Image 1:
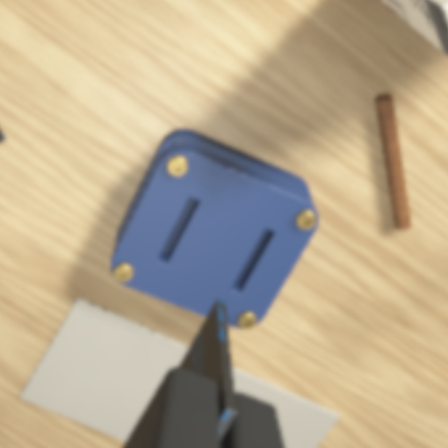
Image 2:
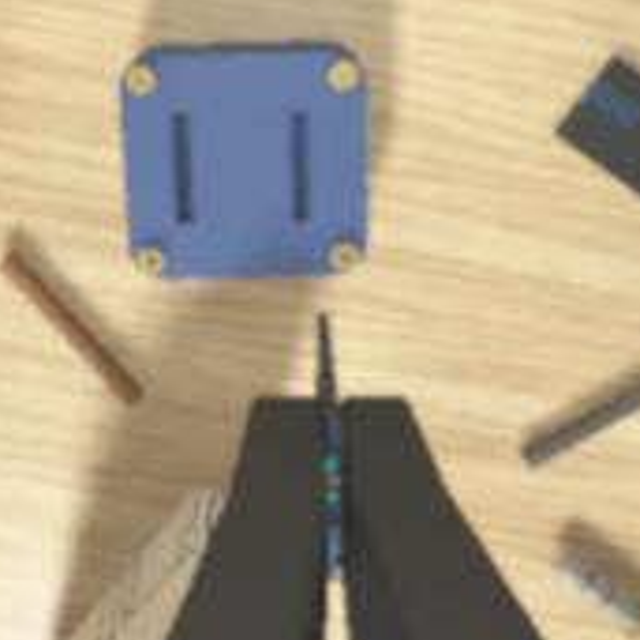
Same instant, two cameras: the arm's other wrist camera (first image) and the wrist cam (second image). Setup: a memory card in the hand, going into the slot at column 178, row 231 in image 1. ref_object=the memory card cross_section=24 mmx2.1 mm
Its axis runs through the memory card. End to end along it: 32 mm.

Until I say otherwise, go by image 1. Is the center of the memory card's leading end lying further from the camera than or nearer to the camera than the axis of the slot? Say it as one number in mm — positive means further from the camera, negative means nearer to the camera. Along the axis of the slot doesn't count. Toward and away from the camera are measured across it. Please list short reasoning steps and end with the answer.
Image 1: leading end at (196, 343), slot at (178, 231)
Image 2: leading end at (321, 381), slot at (299, 165)
Let g be the gap along the axis, d the offset away from image 1's camera, and s the offset to the right in image 1
s ≈ 5.3 mm
In image 1 it looks 23.3 mm out along the axis: 0.51 g + 0.86 d - 0.02 s = 23.3
In image 2 it looks 34.6 mm out along the axis: 0.24 g - 0.91 d + 0.34 s = 34.6
Solving: g = 73.8 mm, d = -16.6 mm
Answer: -16.6
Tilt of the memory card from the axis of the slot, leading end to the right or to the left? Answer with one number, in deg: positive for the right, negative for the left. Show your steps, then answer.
Leading end at (196, 343)
10 mm back along its center line: (196, 375)
If it were straight, that would be at (196, 377)
The difference has a component of 0.9 px to the right
At about 4.99 px/mm, that's 0.9 / 4.99 = 0.2 mm
Its tail end leans asin(0.2 / 10) = 1° that way, so its leading end points to the left
Answer: -1
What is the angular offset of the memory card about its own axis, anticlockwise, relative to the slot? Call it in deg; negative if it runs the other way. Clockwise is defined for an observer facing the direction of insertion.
-1
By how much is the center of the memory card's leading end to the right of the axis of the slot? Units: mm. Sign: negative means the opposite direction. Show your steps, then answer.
Leading end at (196, 343), slot at (178, 231)
Gap along the axis ≈ 73.4 mm
Pushed straight in, it lands at (196, 185)
Its miss has a component of 16.6 px to the right
Scale that way ≈ 3.14 px/mm
Offset = 16.6 / 3.14 = 5.3 mm
Answer: 5.3
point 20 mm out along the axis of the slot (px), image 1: (176, 266)
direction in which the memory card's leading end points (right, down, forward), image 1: [-0.04, -0.28, 0.96]
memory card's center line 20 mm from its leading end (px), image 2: (327, 451)
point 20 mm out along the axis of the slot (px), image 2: (301, 189)
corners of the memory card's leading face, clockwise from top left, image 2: (315, 312), (329, 312), (327, 447), (314, 447)
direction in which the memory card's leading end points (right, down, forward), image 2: [0.00, -0.28, 0.96]
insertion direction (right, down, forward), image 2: [0.00, -0.23, 0.97]
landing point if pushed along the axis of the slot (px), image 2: (308, 238)
